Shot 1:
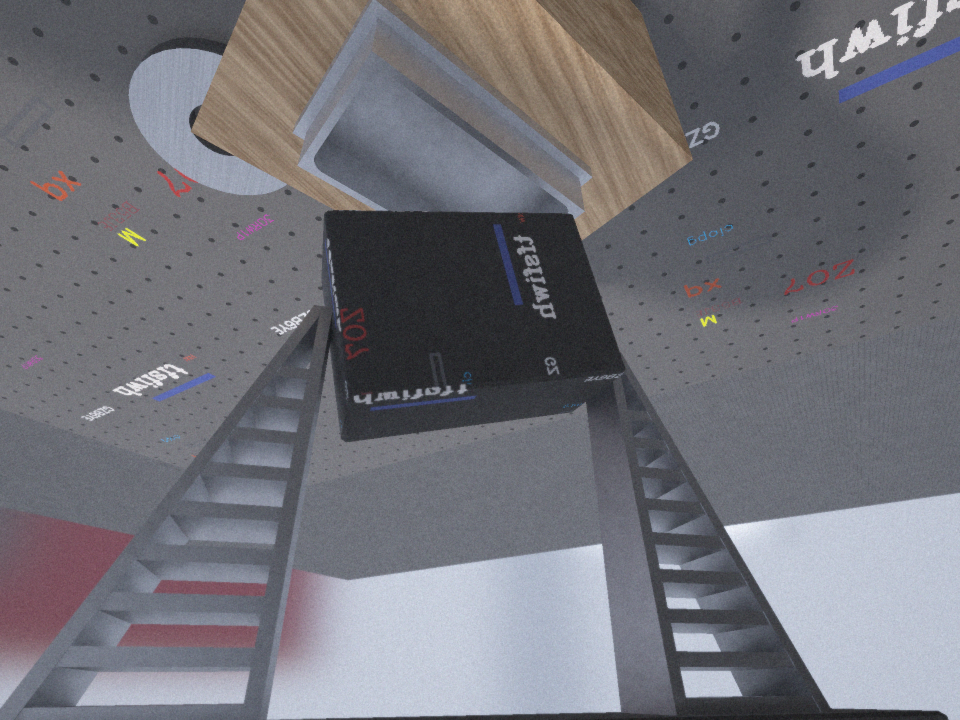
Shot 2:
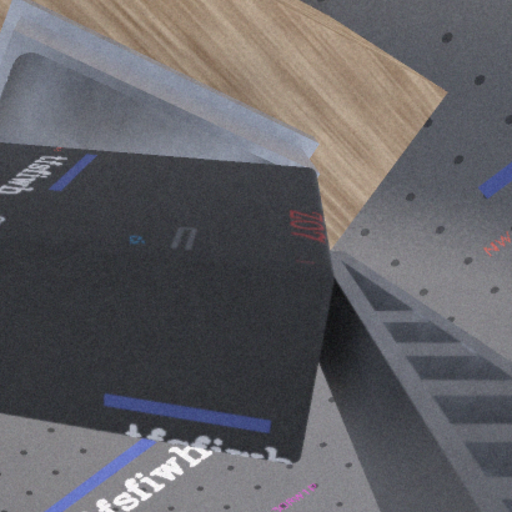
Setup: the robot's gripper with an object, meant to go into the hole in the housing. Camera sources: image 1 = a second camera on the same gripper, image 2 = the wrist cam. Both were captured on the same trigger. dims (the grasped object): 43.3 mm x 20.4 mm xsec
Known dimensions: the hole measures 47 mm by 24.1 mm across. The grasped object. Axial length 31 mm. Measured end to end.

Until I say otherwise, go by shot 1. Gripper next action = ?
Swing the object's rear end 12.5° to the left and 9.6° nearer to the camera, pivoting on its leading end. Twist it 24.6° clockwise, as seen from its rear end. Then push it straight in.
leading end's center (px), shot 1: [445, 246]
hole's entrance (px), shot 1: [448, 189]
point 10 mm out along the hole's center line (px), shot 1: [446, 225]
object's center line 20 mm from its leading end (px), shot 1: [468, 344]
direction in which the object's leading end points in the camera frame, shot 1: [-0.21, -0.91, 0.36]
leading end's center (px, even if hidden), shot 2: [138, 227]
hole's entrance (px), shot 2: [134, 184]
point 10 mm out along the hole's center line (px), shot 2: [137, 213]
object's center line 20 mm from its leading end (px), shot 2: [103, 290]
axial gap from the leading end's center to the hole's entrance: 14.9 mm
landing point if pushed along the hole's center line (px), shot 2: [134, 182]
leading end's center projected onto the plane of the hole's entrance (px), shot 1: [447, 191]
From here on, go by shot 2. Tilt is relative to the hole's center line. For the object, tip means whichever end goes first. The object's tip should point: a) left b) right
a
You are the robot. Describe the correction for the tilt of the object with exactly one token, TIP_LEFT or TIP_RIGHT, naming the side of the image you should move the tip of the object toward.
TIP_LEFT
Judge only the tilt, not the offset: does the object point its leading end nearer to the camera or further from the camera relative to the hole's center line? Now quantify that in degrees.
8.8° further
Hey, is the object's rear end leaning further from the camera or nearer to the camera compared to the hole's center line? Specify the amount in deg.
8.8° nearer
